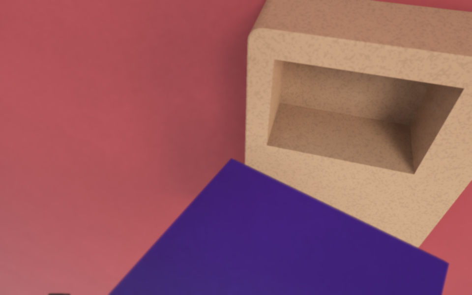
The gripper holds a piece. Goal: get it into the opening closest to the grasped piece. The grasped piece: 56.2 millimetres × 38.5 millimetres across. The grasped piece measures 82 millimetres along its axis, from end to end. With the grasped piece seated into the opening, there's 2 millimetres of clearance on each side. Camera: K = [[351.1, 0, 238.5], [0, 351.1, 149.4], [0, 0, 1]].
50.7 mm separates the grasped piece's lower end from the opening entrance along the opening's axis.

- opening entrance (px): x=349, y=121
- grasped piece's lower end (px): x=315, y=241
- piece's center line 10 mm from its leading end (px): x=299, y=269
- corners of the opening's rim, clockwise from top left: x=274, y=59, x=464, y=88, x=414, y=174, x=266, y=145
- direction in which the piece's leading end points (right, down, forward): [0.54, -0.60, 0.59]
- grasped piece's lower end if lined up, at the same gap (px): x=339, y=241
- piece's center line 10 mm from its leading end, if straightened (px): x=310, y=274
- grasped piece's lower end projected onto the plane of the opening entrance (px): x=331, y=124
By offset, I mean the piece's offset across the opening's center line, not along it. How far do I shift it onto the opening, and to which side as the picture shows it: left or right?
6 mm to the right
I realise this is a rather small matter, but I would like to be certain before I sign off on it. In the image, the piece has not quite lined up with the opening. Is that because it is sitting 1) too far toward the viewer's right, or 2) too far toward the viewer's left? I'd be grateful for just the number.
2
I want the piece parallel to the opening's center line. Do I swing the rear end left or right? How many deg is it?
17 degrees right
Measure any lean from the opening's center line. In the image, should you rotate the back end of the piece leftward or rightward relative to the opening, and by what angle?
Rightward, 17°
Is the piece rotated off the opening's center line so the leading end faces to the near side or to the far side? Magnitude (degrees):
4 degrees to the far side
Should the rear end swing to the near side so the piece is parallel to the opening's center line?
no
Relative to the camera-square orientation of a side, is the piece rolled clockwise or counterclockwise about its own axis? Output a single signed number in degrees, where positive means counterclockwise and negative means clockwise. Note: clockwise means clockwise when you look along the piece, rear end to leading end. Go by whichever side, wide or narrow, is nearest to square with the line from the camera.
5
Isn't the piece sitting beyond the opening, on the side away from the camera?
Yes
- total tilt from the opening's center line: 17 degrees
